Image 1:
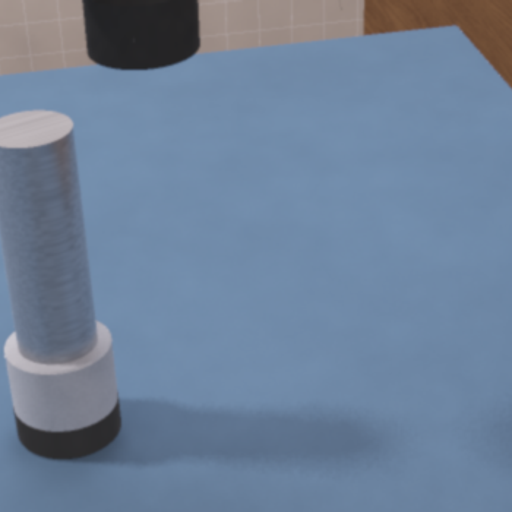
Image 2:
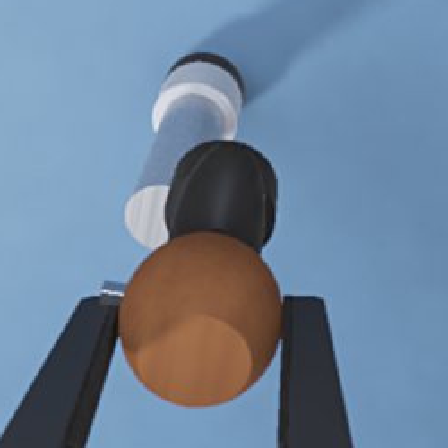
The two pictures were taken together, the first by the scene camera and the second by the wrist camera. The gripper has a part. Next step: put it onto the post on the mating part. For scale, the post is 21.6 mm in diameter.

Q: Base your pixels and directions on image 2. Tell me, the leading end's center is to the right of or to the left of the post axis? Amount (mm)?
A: 13.2 mm right

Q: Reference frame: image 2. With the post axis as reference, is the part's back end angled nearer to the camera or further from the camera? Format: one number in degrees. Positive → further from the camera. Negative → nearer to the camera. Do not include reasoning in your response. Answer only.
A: 0

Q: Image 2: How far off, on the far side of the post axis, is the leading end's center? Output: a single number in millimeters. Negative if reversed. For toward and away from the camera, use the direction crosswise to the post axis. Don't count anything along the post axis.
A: -25.9

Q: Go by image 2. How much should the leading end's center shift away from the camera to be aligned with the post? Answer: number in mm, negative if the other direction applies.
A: +25.9
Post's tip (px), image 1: x=28, y=128
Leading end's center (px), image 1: x=143, y=49
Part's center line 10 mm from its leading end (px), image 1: x=140, y=6
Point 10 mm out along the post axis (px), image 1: x=22, y=89
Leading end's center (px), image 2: x=225, y=185
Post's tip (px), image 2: x=163, y=219
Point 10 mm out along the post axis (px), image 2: x=157, y=239
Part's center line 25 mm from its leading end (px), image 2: x=215, y=242
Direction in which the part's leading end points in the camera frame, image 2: [0.00, -0.47, 0.88]
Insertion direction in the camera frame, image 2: [0.02, -0.47, 0.88]
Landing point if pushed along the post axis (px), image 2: x=232, y=152
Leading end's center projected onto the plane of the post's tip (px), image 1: x=149, y=120
